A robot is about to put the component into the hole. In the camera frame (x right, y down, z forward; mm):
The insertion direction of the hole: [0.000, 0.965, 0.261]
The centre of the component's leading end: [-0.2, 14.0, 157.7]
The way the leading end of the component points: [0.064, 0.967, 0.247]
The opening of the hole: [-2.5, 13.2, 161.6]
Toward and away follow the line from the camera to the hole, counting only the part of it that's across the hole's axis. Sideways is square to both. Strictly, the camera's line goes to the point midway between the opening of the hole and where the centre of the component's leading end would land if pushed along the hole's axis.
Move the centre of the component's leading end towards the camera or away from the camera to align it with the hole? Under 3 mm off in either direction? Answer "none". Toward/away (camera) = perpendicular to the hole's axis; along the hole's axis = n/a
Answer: Away

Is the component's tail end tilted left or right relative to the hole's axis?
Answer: Left

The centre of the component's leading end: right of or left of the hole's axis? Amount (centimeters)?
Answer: Right, 0.2 cm

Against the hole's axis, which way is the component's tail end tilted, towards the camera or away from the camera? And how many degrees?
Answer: Away, 1 degree
